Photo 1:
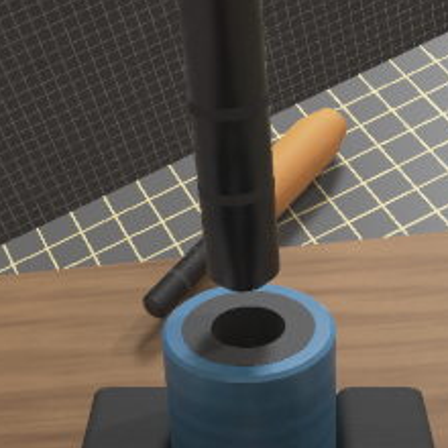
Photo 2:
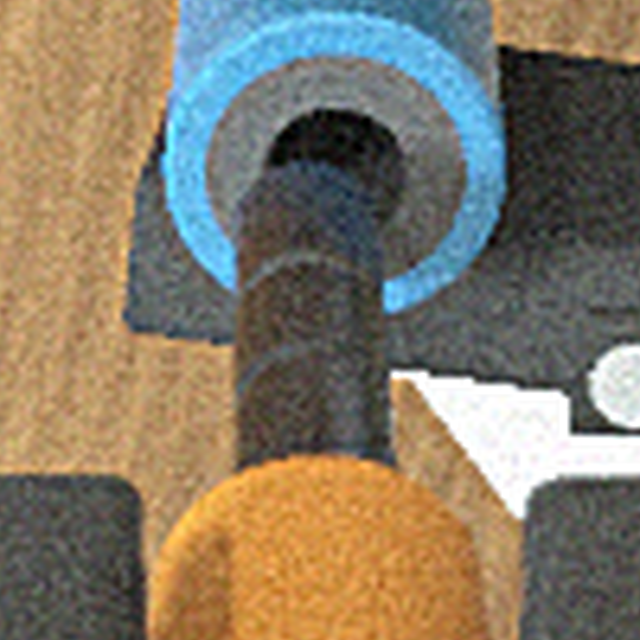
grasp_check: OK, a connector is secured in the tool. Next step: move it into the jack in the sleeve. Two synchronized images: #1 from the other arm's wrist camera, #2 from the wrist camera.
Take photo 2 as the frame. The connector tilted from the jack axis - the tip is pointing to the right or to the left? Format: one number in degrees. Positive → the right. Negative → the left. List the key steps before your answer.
Tip at x=306, y=216
30 mm back along its center line: x=319, y=598
If it were straight, that would be at x=299, y=573
The difference has a component of 20.1 px to the right
At about 27.28 px/mm, that's 20.1 / 27.28 = 0.7 mm
Its back end leans asin(0.7 / 30) = 1° that way, so its tip points to the left
Answer: -1
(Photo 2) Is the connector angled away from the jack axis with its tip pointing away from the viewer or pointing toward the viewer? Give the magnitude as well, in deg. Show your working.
If it were straight, the connector would be seen about 26° from end-on
It's seen about 28° from end-on
Its back end leans 28 - 26 = 2° away from the viewer, so its tip points toward the viewer
Answer: 2° toward
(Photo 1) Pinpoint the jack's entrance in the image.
x=248, y=327
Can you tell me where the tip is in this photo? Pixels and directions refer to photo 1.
x=244, y=277
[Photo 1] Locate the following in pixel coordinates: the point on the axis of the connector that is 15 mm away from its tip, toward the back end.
x=230, y=120
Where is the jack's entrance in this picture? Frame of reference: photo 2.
x=335, y=174
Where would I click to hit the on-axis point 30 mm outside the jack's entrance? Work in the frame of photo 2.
x=334, y=512
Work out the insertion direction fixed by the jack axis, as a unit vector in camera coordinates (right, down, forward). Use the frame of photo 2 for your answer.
[0.01, -0.43, 0.90]
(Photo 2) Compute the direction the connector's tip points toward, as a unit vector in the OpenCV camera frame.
[-0.01, -0.46, 0.89]
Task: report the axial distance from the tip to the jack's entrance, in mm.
4.3
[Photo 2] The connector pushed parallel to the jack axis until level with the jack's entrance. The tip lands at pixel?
x=306, y=174
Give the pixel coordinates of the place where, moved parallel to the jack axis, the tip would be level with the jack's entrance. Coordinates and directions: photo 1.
x=246, y=319
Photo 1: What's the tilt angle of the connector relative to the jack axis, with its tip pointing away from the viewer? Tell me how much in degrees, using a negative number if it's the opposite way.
2
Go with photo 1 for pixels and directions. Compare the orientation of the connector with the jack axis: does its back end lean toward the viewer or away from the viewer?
Toward
